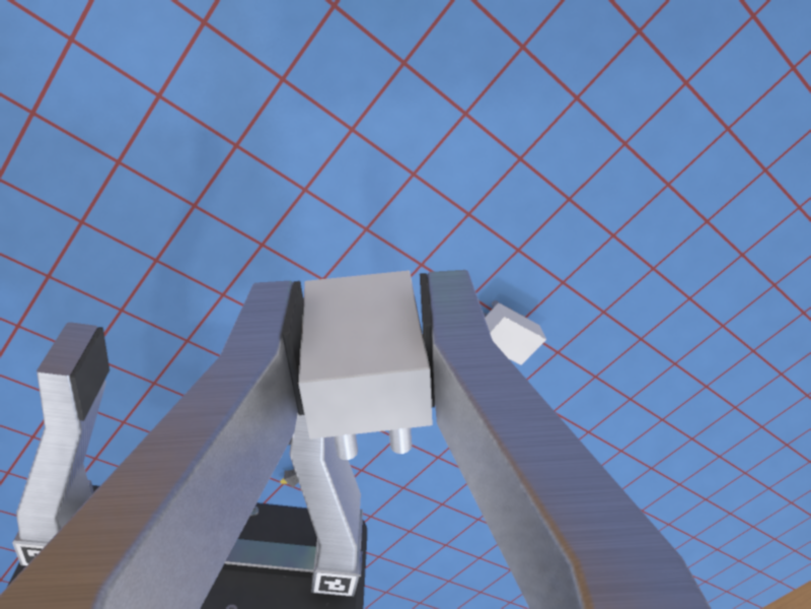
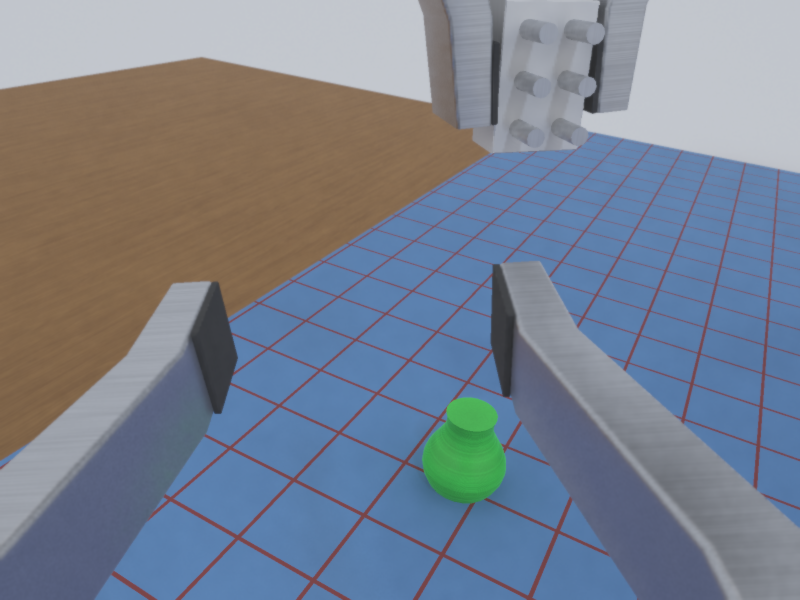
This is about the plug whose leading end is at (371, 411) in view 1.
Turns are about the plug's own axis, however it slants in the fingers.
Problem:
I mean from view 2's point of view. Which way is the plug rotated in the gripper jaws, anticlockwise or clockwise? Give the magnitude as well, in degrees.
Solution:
Clockwise, 4°

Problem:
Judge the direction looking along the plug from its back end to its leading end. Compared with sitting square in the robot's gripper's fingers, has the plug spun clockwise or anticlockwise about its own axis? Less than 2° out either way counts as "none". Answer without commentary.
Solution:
Anticlockwise

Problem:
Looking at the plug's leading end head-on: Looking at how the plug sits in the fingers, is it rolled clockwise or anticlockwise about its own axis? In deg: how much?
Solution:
Clockwise, 4°

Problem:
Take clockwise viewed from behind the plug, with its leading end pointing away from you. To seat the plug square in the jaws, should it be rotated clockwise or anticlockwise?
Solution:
Clockwise
